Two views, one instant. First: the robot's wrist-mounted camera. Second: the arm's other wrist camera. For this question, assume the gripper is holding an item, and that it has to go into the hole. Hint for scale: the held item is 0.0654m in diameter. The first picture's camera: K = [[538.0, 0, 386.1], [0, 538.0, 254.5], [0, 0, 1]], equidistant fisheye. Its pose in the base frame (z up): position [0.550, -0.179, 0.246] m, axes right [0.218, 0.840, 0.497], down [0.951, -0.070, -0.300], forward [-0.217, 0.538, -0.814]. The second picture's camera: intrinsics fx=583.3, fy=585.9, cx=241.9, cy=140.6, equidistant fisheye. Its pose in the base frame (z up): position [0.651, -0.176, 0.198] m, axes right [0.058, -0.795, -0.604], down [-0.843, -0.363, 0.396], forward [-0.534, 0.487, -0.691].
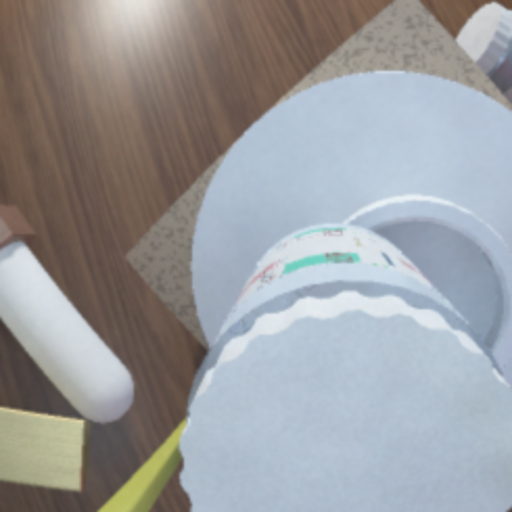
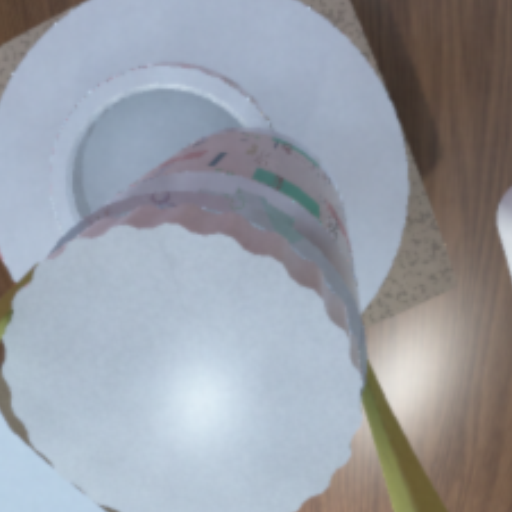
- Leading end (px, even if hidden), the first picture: (333, 312)
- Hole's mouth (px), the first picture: (415, 312)
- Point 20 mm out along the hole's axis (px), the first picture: (418, 328)
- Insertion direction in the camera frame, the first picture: [0.00, -0.18, 0.98]
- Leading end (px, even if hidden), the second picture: (247, 223)
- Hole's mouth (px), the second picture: (165, 188)
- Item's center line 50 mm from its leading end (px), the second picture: (224, 277)
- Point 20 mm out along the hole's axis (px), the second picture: (157, 204)
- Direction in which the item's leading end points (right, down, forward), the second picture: [0.12, -0.14, 0.98]

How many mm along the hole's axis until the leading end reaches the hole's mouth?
Can't tell exactly from this far: about 0 to 12 mm. A closer look would settle it.
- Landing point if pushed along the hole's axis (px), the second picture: (247, 217)
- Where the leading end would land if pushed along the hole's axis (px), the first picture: (335, 308)

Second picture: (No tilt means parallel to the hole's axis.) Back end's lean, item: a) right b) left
b

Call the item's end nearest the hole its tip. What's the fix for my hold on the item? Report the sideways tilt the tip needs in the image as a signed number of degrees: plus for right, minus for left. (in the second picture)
-7°

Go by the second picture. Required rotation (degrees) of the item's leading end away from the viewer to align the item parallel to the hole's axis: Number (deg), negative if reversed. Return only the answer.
0

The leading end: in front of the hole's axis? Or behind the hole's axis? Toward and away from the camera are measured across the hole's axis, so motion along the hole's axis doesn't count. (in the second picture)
Behind

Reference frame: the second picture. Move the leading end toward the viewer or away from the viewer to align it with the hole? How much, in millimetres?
Toward, 4 mm

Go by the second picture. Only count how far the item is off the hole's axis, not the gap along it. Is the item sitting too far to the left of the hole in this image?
No

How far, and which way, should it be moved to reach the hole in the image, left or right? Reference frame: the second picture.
30 mm left
